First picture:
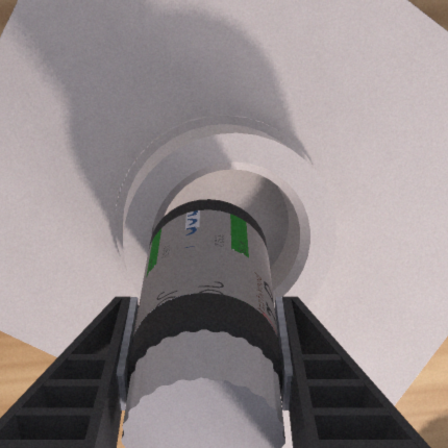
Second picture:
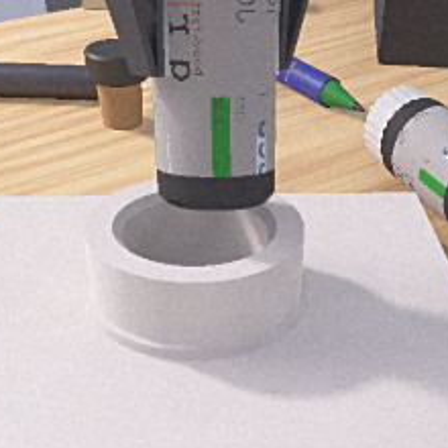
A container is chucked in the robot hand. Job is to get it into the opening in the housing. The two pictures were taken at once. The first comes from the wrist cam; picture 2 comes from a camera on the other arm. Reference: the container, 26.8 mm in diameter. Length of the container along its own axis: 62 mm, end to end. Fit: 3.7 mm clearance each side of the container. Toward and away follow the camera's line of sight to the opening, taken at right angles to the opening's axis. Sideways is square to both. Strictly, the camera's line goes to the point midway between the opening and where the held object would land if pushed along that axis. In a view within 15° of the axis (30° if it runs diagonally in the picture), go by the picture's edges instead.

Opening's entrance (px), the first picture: [231, 243]
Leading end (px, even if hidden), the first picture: [208, 249]
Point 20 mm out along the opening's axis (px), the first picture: [245, 270]
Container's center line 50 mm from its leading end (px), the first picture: [204, 391]
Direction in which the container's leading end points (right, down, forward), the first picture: [0.00, -0.56, 0.83]
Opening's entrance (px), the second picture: [194, 224]
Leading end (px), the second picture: [216, 200]
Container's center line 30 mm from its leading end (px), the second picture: [213, 52]
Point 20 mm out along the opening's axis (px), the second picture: [191, 136]
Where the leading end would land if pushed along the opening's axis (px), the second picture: [216, 217]
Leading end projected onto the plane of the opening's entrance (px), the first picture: [206, 243]
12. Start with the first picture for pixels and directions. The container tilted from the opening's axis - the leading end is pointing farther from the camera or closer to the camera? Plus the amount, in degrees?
Closer, 8°
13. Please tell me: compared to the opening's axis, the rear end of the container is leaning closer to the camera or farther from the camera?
Farther
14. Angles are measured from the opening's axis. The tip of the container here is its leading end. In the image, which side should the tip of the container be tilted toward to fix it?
Left
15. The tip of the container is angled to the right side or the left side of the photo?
It is angled to the right side.
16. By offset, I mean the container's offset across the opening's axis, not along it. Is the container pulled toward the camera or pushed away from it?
pulled
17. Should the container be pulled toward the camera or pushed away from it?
pushed
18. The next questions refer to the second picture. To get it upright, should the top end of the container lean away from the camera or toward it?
toward
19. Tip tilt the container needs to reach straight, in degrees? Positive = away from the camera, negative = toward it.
+14°
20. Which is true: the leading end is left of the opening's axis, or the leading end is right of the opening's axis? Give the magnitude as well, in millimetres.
Right, 5.2 mm
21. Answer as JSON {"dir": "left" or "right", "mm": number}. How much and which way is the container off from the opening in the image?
{"dir": "right", "mm": 5.2}
